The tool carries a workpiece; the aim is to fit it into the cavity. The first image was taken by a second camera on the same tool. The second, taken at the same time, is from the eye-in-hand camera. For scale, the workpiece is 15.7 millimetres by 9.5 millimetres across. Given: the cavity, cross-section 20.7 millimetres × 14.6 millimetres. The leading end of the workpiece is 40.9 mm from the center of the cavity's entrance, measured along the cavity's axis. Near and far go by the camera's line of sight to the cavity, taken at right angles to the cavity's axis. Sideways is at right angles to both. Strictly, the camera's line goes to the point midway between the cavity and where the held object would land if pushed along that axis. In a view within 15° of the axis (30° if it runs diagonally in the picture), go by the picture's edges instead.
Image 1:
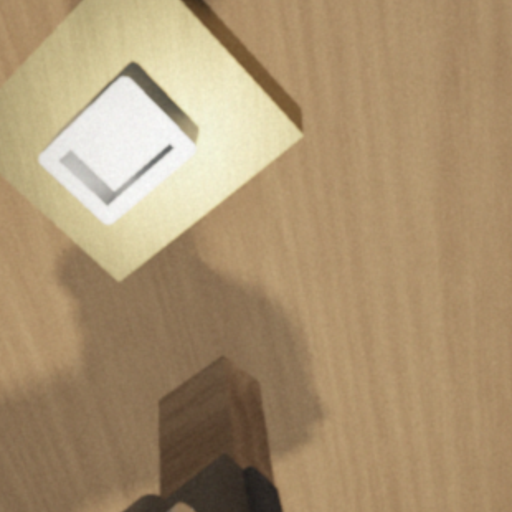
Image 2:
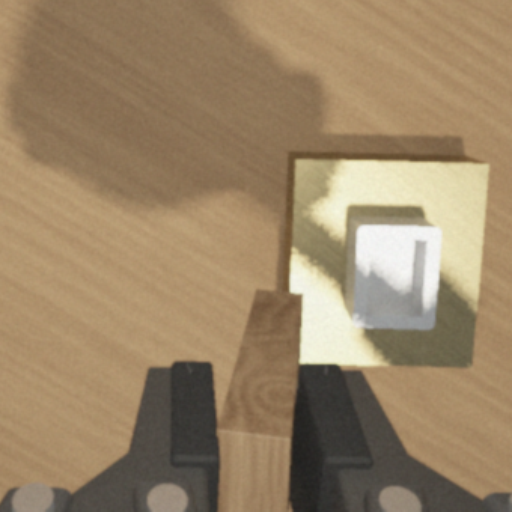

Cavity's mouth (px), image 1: [115, 154]
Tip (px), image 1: [208, 390]
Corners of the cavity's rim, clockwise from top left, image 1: [57, 160], [125, 97], [175, 148], [107, 207]
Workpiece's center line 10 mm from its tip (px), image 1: [211, 434]
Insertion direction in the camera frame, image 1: [0.13, -0.52, 0.85]
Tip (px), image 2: [278, 327]
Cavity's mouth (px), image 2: [396, 278]
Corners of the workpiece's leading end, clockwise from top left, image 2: [256, 288], [303, 293], [300, 366], [253, 361]
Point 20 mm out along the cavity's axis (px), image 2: [420, 305]
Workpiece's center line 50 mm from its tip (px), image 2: [253, 477]
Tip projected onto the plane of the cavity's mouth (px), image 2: [260, 267]
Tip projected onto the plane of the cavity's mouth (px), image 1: [222, 270]

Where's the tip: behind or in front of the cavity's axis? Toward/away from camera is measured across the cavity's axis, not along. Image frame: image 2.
In front

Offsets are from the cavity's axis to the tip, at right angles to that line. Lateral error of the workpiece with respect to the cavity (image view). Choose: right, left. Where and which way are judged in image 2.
Left

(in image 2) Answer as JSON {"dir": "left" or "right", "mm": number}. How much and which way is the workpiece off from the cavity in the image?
{"dir": "left", "mm": 28.8}

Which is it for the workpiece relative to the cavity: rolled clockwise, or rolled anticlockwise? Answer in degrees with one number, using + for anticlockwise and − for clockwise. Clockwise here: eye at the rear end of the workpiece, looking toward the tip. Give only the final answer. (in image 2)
0

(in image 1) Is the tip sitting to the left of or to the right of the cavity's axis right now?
Right

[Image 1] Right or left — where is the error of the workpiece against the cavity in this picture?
Right
